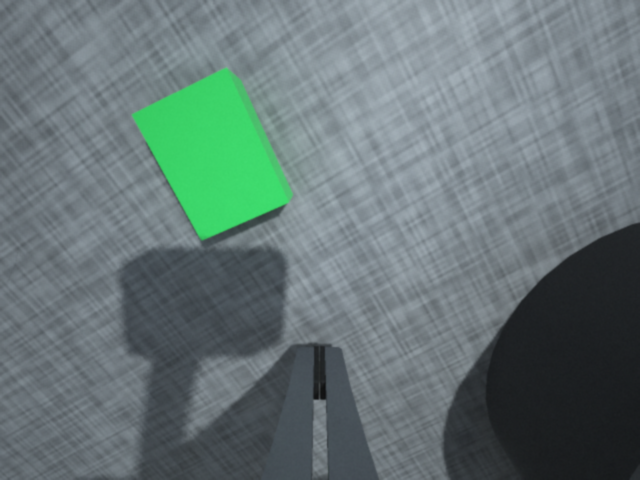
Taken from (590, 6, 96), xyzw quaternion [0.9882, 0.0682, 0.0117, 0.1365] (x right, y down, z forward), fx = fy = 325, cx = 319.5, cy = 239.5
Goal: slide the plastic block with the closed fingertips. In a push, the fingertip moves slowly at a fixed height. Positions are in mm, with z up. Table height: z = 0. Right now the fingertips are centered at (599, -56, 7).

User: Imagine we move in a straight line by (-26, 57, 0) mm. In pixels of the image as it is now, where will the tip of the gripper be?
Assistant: (252, 157)

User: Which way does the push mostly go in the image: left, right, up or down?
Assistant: up

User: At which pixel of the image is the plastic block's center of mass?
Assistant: (221, 159)

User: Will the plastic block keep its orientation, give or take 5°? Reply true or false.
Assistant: false
